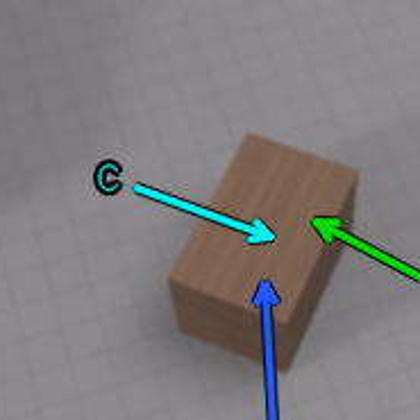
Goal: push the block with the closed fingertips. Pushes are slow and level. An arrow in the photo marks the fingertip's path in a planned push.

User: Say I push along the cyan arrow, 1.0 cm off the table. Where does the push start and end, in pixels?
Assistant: From (137, 188) to (270, 237)

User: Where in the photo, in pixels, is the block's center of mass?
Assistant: (267, 252)

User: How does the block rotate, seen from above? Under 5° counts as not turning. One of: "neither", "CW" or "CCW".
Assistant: CW
